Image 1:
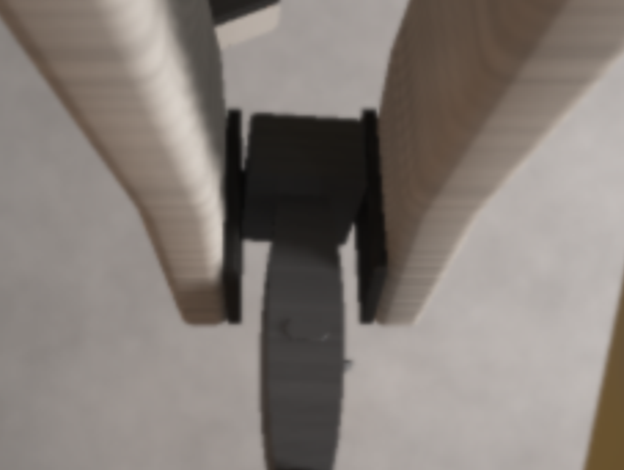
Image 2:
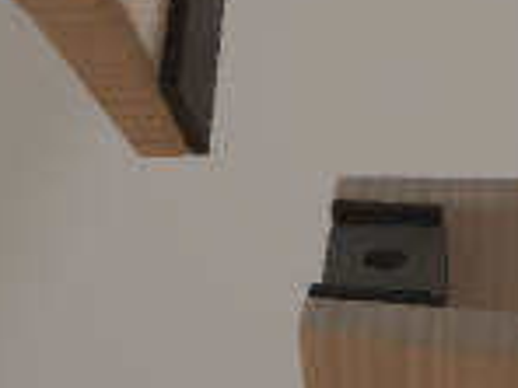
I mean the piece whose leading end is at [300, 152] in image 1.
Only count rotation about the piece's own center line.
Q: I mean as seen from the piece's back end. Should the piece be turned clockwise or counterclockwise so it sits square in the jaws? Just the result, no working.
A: counterclockwise

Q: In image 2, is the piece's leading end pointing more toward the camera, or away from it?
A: toward
